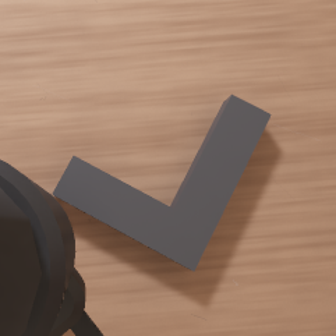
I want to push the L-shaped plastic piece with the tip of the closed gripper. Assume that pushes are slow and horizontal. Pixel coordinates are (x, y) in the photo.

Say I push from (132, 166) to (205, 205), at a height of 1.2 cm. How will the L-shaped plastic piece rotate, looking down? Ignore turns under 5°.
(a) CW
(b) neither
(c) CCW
b
